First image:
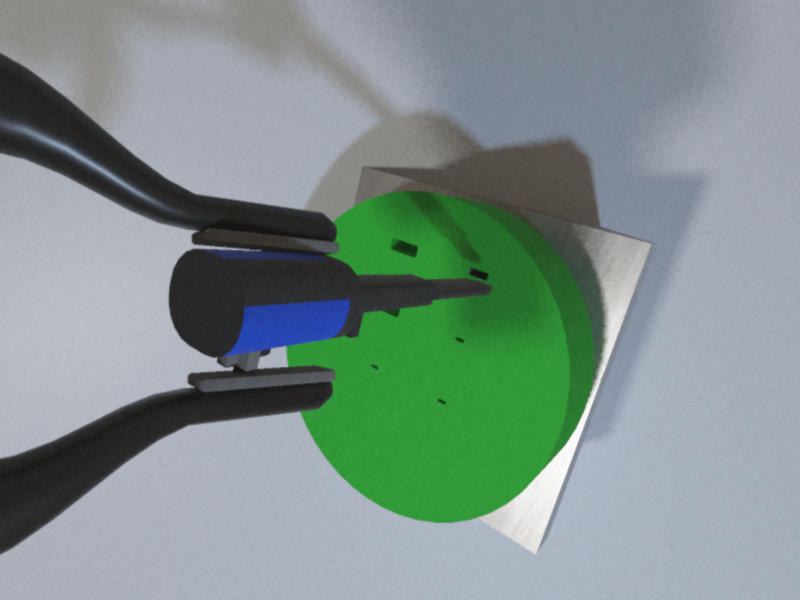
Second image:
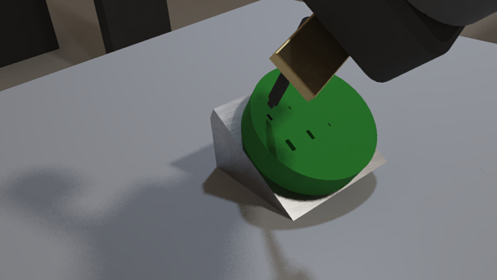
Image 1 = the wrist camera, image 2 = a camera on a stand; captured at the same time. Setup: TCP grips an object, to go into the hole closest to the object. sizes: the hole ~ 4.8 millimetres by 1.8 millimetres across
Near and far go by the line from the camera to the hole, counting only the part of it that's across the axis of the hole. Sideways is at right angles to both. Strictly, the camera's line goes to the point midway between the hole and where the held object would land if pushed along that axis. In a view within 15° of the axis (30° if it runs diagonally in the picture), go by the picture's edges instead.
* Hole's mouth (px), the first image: [478, 274]
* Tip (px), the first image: [483, 285]
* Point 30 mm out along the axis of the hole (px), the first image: [409, 279]
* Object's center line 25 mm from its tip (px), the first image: [426, 289]
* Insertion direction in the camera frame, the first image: [0.56, -0.08, 0.83]
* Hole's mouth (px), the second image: [269, 117]
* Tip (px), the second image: [269, 106]
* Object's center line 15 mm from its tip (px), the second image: [277, 91]
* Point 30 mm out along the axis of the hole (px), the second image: [286, 88]
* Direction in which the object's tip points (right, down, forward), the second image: [-0.26, 0.49, 0.83]
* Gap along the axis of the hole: 6 mm
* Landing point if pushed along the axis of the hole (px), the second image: [266, 111]
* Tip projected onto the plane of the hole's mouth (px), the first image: [494, 284]
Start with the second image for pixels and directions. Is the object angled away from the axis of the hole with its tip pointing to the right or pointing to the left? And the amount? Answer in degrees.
1 degree right
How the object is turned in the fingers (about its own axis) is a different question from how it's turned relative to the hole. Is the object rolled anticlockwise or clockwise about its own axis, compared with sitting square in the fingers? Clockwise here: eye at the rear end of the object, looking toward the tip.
Clockwise
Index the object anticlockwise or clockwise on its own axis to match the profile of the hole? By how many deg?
1 degree clockwise
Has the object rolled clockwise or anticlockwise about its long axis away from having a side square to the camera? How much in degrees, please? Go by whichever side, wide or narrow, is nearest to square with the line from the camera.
Can't tell exactly from this view: probably between 48 degrees clockwise and 7 degrees clockwise. A closer look or another angle would help.
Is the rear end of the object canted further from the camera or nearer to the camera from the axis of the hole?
Nearer
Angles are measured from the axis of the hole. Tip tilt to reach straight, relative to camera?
2° toward the camera.
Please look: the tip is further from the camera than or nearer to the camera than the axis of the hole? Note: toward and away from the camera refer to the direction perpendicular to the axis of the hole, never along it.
Further
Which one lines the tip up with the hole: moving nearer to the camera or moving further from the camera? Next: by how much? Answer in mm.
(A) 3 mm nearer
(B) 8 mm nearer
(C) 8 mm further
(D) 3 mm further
A
